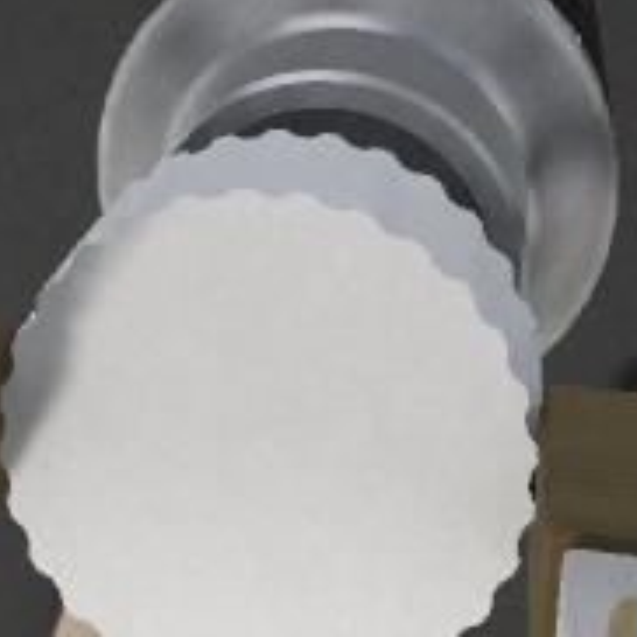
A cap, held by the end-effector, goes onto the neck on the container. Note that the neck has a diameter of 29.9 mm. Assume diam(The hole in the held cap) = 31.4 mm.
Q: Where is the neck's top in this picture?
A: (328, 265)
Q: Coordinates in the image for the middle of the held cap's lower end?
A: (293, 367)
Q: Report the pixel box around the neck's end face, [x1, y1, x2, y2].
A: [141, 81, 519, 442]
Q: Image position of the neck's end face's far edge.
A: (278, 433)
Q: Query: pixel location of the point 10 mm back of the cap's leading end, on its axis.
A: (266, 443)
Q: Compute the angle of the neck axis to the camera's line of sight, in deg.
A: 27 deg
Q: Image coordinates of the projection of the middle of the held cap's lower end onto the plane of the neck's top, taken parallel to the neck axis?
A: (301, 341)
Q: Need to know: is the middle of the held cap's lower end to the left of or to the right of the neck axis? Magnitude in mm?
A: 0 mm
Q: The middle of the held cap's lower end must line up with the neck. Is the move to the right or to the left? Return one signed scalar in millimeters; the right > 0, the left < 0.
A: 0
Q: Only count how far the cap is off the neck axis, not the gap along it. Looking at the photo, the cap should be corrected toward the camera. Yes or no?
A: Yes
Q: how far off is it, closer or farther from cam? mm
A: farther, 6 mm
